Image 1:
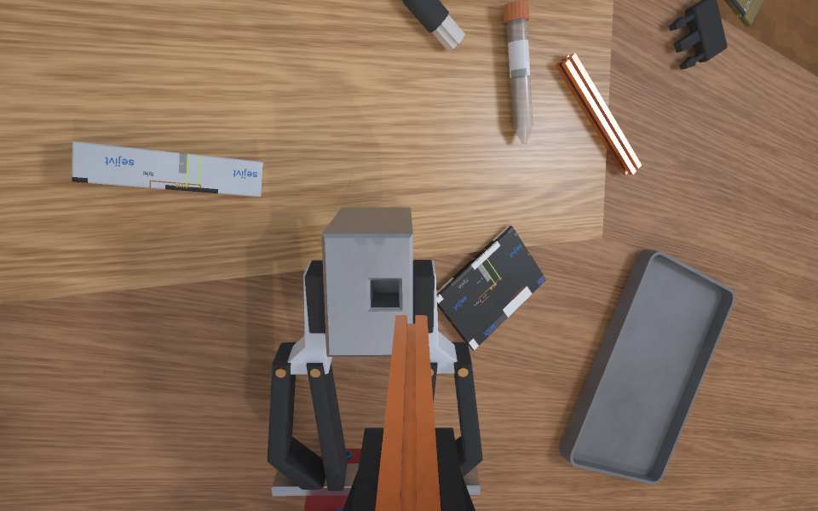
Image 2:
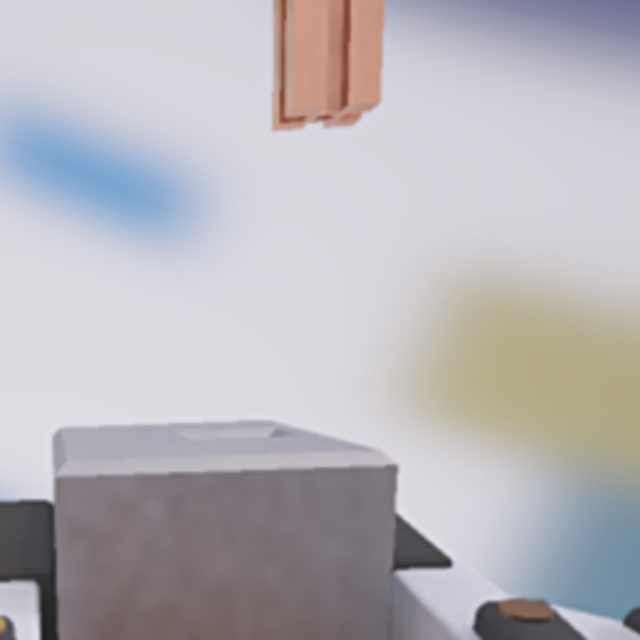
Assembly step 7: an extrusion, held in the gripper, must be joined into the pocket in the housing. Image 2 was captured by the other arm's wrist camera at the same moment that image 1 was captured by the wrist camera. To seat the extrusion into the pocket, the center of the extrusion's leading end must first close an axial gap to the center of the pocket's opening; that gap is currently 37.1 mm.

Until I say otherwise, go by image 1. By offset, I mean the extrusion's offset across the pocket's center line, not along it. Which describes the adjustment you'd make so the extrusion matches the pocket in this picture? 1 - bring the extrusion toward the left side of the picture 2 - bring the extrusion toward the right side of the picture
1
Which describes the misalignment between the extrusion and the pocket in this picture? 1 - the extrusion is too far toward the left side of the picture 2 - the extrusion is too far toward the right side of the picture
2
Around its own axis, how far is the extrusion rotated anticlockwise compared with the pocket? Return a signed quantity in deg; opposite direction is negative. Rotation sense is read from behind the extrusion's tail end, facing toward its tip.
0
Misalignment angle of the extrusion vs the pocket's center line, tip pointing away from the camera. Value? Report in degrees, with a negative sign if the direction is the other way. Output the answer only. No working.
1
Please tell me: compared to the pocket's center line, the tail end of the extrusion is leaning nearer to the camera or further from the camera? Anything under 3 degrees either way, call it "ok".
ok
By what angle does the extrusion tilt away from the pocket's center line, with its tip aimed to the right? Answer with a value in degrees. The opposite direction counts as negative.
1
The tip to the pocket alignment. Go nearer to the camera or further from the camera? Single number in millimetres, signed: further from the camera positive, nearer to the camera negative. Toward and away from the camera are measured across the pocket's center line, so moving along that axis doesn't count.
1.0
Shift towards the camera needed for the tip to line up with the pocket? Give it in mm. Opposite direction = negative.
-1.0
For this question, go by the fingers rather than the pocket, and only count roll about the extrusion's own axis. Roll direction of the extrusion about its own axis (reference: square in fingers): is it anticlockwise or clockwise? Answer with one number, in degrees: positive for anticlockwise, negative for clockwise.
0
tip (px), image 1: (411, 330)
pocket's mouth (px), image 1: (384, 294)
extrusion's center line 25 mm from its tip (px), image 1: (410, 363)
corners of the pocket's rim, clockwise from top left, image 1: (369, 280), (399, 280), (399, 308), (370, 308)
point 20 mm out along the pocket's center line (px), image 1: (382, 312)
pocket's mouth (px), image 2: (235, 433)
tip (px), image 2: (324, 117)
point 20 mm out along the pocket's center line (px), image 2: (239, 271)
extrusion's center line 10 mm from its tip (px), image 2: (325, 24)
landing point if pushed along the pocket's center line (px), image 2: (311, 430)
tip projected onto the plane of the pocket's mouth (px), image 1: (410, 293)
